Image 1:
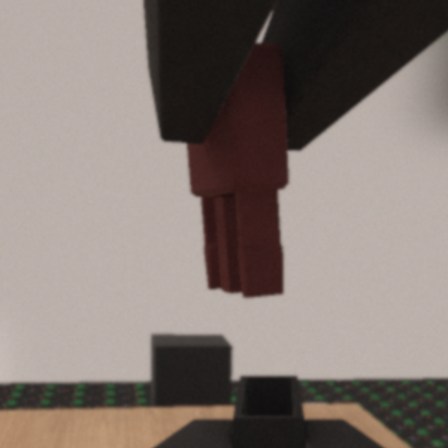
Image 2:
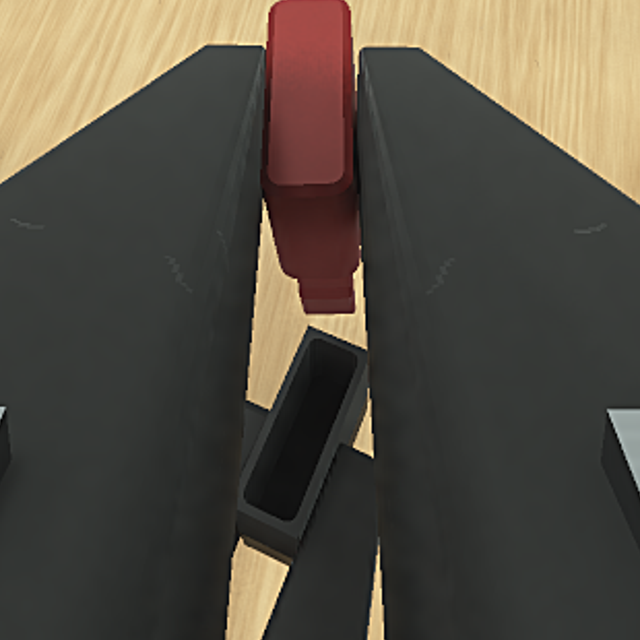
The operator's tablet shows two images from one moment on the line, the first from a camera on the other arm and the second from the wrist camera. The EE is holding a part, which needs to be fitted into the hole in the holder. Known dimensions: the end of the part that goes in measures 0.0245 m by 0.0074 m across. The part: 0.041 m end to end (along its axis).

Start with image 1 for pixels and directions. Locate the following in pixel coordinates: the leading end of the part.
[243, 291]
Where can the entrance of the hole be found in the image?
[268, 394]
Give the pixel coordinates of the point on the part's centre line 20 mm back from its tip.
[236, 183]
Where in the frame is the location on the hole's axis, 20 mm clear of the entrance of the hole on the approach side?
[268, 273]
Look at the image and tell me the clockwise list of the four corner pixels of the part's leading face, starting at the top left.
[207, 288], [241, 285], [284, 294], [246, 298]
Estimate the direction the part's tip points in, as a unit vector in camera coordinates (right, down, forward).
[0.06, 0.97, 0.25]
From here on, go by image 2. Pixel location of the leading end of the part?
[329, 242]
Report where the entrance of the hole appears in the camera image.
[303, 424]
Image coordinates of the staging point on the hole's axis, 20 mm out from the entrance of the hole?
[298, 381]
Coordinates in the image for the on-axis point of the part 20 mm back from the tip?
[320, 174]
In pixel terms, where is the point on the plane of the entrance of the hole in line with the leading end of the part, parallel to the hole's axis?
[330, 282]
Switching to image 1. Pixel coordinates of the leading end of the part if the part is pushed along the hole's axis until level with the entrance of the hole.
[244, 366]
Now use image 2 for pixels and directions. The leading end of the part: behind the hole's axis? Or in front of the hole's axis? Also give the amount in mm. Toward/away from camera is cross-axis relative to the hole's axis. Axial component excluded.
22 mm behind
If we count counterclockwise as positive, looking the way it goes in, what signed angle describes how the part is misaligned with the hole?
23.2°
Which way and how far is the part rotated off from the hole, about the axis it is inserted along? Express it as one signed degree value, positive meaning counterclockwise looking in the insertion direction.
+23.2°
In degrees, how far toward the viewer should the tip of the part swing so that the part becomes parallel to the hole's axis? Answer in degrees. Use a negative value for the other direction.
-1.6
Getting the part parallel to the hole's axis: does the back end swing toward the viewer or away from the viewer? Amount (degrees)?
1.6° toward
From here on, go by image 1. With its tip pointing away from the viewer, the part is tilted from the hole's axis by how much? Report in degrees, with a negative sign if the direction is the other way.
-0.1
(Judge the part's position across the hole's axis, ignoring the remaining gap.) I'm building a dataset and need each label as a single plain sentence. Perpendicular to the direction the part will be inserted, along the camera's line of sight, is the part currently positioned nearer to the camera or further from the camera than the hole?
It is positioned further from the camera.
